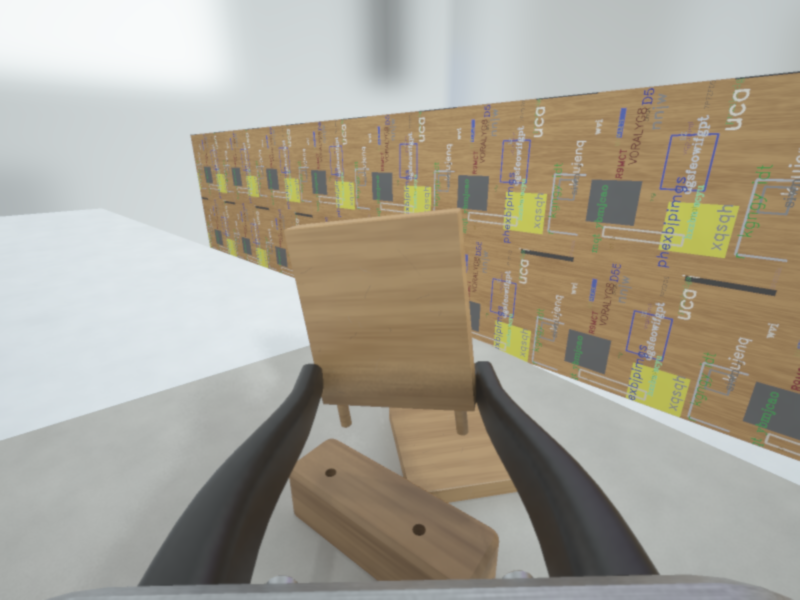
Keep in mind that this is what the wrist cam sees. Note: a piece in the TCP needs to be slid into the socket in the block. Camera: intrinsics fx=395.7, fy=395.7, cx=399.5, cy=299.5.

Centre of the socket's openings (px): (371, 498)
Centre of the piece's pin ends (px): (402, 428)
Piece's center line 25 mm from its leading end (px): (393, 370)
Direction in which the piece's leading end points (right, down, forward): [0.13, 0.94, 0.31]

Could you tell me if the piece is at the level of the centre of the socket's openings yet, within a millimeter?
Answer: No
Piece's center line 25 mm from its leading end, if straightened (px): (401, 371)
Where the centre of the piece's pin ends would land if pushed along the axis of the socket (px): (402, 490)

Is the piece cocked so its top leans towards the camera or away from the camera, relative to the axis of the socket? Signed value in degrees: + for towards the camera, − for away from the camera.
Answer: -2

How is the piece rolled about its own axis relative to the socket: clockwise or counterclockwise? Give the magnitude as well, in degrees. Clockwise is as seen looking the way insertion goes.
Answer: 21° counterclockwise

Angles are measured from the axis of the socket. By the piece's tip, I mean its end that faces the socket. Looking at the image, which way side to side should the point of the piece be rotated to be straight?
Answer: Left

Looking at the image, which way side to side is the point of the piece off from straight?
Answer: Right

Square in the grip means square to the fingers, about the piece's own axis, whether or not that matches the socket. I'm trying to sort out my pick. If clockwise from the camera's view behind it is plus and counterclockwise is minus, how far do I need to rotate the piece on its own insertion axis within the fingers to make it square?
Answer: -17°

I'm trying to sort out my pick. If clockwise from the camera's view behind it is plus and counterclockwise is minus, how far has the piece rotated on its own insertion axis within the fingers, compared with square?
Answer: 17°

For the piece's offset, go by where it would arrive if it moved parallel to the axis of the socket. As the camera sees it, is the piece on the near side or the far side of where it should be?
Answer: the far side

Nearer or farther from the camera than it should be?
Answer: farther
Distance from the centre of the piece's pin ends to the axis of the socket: 13 mm
